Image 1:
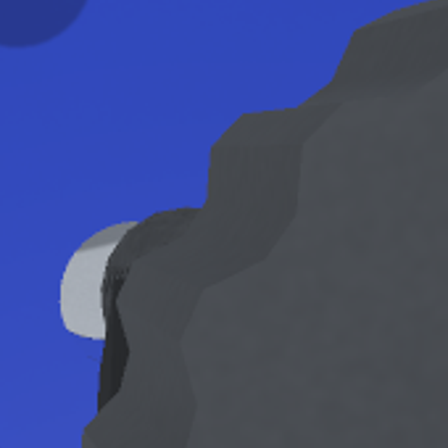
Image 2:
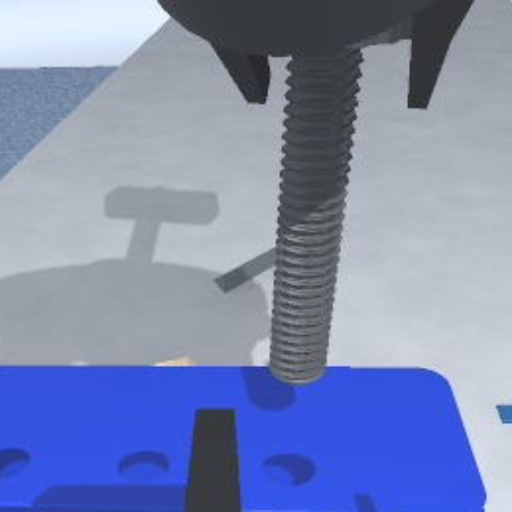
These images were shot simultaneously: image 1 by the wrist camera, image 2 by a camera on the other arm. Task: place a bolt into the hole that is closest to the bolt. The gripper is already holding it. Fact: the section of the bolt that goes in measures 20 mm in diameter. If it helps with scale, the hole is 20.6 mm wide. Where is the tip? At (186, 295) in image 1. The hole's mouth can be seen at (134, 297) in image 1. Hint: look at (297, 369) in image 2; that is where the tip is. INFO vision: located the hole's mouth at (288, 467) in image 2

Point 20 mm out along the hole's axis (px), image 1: (156, 310)
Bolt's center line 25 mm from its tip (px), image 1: (235, 317)
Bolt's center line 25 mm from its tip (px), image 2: (302, 304)
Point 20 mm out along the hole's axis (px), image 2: (291, 426)
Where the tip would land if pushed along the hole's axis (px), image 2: (290, 461)
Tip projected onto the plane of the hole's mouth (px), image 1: (135, 268)
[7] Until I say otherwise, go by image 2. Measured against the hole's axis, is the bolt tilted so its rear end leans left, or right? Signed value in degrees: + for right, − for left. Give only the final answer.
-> 1
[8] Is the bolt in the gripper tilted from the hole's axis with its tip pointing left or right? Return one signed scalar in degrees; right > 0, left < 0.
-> -1
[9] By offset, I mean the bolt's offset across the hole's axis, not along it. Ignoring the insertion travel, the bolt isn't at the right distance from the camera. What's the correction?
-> Bring it closer to the camera.
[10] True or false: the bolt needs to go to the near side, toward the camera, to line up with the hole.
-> True
